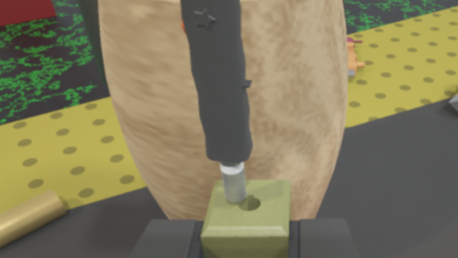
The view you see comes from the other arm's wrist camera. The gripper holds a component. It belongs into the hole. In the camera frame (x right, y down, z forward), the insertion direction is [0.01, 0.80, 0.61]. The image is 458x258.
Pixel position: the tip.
[235, 194]
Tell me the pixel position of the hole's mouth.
[249, 204]
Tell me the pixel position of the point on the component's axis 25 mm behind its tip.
[217, 53]
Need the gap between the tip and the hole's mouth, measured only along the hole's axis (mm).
1.8 mm
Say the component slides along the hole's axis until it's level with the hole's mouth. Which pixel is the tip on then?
[236, 203]
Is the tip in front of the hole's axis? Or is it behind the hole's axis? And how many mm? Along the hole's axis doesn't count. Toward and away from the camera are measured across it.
Behind, 0.5 mm
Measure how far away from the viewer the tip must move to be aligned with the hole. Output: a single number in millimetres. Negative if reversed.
-0.5
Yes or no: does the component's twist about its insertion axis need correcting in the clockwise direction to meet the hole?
No
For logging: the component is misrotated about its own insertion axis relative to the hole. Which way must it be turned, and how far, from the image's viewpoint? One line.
counterclockwise 7 degrees
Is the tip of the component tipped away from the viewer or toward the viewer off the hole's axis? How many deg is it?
Away, 8°
